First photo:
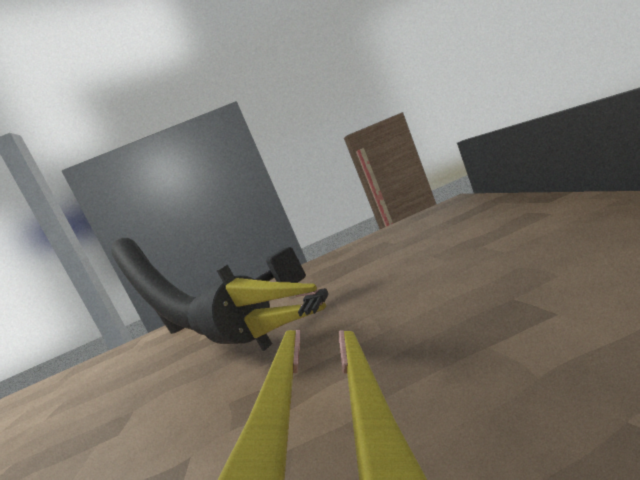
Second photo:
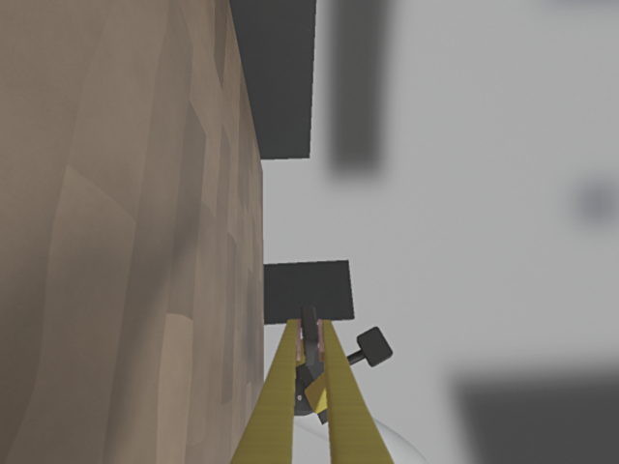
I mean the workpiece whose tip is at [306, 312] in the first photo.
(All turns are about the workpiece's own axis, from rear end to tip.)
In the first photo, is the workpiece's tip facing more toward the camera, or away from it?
Toward
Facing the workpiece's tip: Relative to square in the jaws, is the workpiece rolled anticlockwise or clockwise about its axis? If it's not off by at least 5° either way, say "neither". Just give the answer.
Clockwise
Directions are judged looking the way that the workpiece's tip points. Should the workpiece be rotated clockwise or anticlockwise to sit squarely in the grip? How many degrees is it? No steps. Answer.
Clockwise, 7°
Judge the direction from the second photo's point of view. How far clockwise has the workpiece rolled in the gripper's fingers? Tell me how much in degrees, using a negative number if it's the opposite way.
-7
